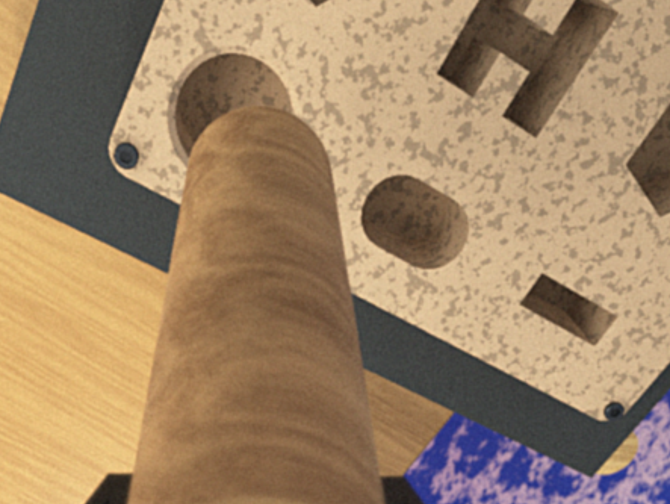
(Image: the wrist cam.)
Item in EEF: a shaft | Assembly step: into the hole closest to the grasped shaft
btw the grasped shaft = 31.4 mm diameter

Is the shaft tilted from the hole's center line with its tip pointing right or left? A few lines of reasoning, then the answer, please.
Tip at [259, 183]
50 mm back along its center line: [258, 296]
If it were straight, that would be at [273, 266]
The difference has a component of 15.4 px left
At about 5.87 px/mm, that's 15.4 / 5.87 = 2.6 mm
Its tail end leans asin(2.6 / 50) = 3° that way, so its tip points right
Final answer: right
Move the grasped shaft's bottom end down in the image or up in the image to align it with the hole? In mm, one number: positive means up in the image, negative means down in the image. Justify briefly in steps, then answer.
Tip at [259, 183], hole at [234, 121]
Gap along the axis ≈ 59.7 mm
Pushed straight in, it lands at [249, 122]
Its miss has a component of 1.0 px down in the image
Scale that way ≈ 3.99 px/mm
Offset = 1.0 / 3.99 = 0.3 mm
Final answer: 0.3
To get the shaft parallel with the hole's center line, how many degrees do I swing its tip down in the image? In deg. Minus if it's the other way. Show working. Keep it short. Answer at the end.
Tip at [259, 183]
50 mm back along its center line: [258, 296]
If it were straight, that would be at [273, 266]
The difference has a component of 30.2 px down in the image
At about 5.71 px/mm, that's 30.2 / 5.71 = 5.3 mm
Its tail end leans asin(5.3 / 50) = 6° that way, so its tip points up in the image
Final answer: 6
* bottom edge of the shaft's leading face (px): [260, 252]
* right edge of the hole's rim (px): [293, 120]
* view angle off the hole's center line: 11 degrees
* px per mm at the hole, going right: 3.7
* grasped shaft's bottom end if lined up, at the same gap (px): [241, 182]
